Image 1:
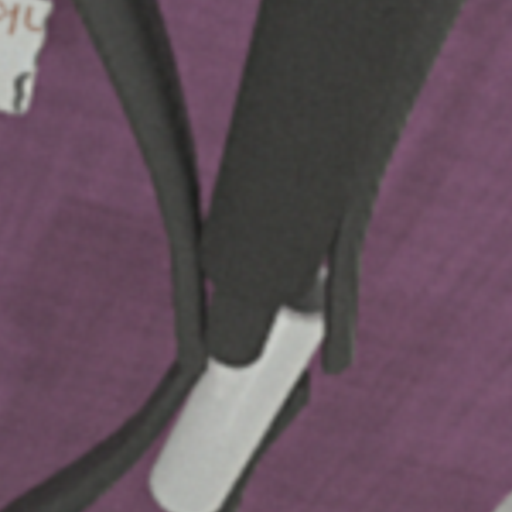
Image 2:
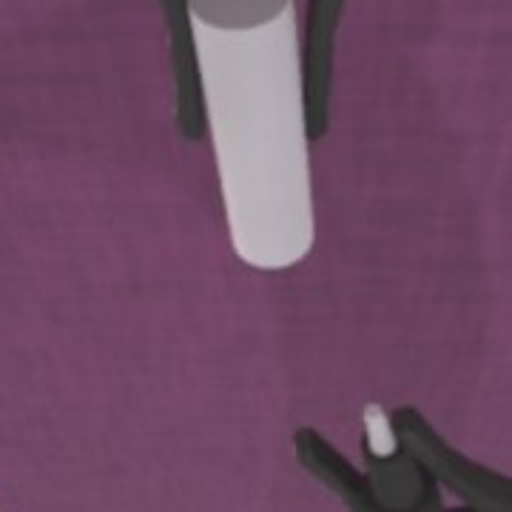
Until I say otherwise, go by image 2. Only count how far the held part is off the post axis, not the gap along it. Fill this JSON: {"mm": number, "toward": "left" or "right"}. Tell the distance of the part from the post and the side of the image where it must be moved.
{"mm": 5, "toward": "right"}
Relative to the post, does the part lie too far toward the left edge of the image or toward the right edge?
It lies too far toward the left edge.
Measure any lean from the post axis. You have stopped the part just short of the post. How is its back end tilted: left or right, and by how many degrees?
Right, 7°
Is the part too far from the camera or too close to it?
Too far from the camera, by 25 mm.
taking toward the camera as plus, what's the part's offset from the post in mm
-25 mm
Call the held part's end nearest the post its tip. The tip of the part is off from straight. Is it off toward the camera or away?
away
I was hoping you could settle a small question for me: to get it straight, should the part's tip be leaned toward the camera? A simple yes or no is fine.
Yes
